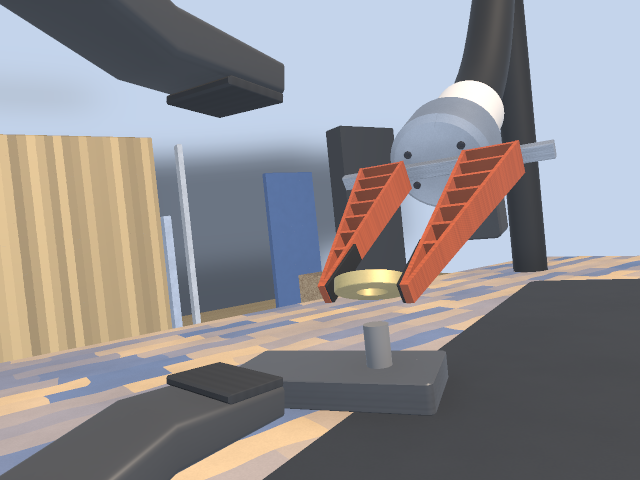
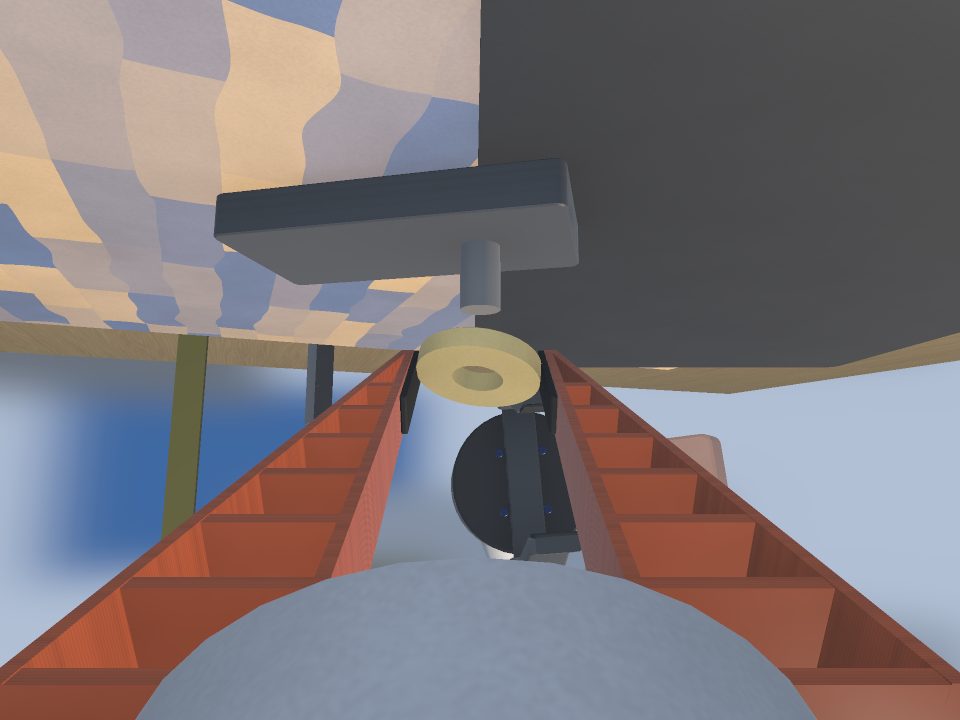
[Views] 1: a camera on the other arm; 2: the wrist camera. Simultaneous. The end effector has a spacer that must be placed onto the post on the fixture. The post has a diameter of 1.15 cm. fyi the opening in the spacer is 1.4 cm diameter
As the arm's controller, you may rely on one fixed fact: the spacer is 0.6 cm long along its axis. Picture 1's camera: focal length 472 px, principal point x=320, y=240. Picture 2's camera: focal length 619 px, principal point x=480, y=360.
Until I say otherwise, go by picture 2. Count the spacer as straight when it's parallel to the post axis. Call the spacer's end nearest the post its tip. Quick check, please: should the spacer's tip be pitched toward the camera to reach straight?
Yes
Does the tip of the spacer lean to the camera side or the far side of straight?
It leans to the far side, by 20°.
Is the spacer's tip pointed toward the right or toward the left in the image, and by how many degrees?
Toward the right, 7°
